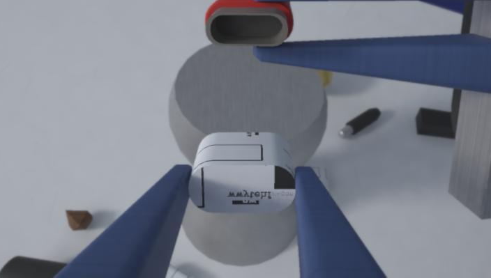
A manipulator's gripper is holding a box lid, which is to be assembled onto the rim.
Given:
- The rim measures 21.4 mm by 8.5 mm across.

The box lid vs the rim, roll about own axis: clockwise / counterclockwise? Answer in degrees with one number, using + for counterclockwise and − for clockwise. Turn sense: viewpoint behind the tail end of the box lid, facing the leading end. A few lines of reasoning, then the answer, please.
Across its leading end, its midline runs from (198, 153) to (289, 153)
Matched to the rim, that would run from (198, 153) to (289, 153)
So it's rolled about 0°
So: 0
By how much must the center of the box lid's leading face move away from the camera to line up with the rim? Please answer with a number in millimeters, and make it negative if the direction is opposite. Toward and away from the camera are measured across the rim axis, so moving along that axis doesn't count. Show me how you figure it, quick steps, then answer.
Leading end at (244, 153), rim at (246, 29)
Gap along the axis ≈ 0.9 mm
Pushed straight on, it lands at (244, 151)
Its miss has a component of 120.0 px away from the camera
Scale that way ≈ 3.55 px/mm
Offset = 120.0 / 3.55 = 33.8 mm
So: -33.8
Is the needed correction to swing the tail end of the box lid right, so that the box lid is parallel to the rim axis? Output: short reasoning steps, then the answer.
Leading end at (244, 153)
20 mm back along its center line: (242, 185)
If it were straight, that would be at (239, 185)
The difference has a component of 3.1 px right
At about 4.15 px/mm, that's 3.1 / 4.15 = 0.7 mm
Its tail end leans asin(0.7 / 20) = 2° that way, so its leading end points left
So: no
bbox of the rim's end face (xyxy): [205, 12, 287, 46]
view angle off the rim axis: 9°
